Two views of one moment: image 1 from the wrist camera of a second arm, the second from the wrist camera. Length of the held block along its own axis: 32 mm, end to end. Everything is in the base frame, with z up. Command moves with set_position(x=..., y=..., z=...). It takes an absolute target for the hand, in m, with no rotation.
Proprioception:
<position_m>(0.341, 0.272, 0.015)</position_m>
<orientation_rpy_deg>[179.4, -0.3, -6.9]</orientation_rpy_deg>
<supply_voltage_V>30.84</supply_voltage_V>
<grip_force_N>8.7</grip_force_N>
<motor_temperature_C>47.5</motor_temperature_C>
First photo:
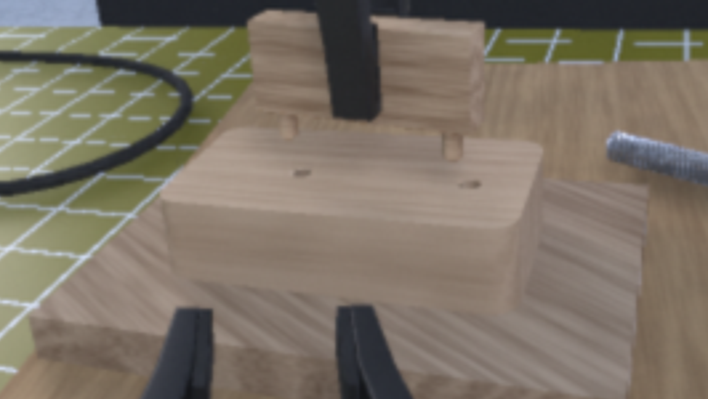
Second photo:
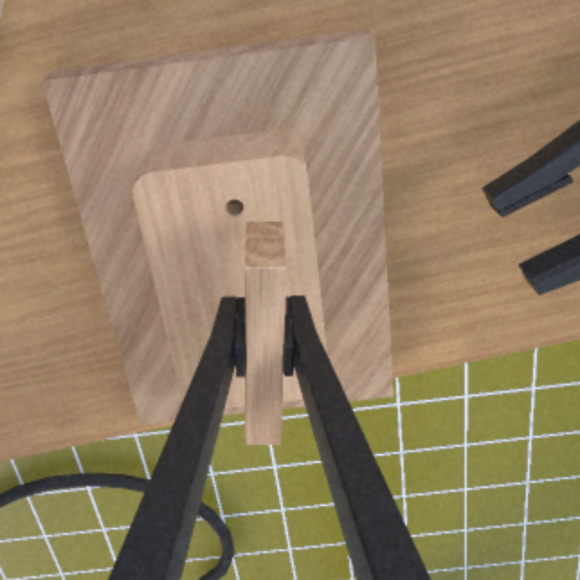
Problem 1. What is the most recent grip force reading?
8.7 N
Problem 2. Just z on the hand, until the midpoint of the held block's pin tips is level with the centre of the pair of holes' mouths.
set_position(x=0.341, y=0.272, z=0.004)
